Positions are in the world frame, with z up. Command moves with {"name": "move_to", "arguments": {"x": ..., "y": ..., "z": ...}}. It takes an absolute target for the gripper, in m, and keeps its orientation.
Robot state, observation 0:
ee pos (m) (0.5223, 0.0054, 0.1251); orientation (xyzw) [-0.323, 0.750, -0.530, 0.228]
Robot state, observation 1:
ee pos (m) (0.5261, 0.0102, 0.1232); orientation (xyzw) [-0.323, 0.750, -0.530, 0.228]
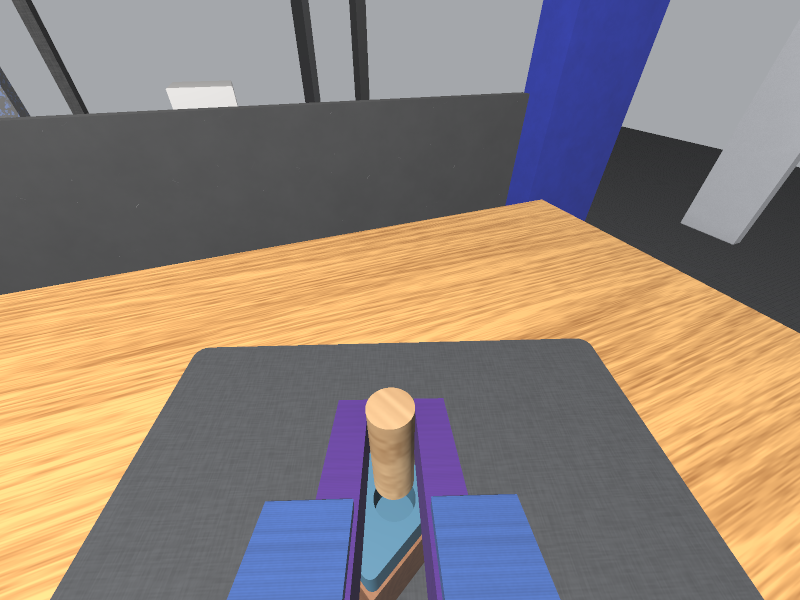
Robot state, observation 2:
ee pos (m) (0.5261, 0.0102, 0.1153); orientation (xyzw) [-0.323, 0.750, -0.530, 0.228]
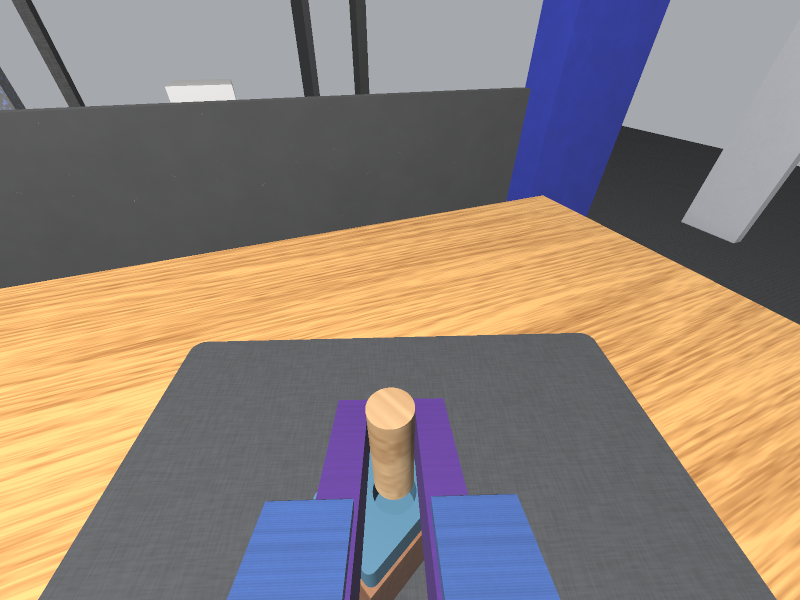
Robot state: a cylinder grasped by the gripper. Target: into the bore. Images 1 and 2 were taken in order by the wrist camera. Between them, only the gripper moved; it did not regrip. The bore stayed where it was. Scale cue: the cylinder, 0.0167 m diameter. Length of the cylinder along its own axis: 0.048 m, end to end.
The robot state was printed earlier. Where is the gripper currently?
(0.5261, 0.0102, 0.1153)

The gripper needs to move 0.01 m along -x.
{"name": "move_to", "arguments": {"x": 0.5161, "y": 0.0102, "z": 0.1153}}
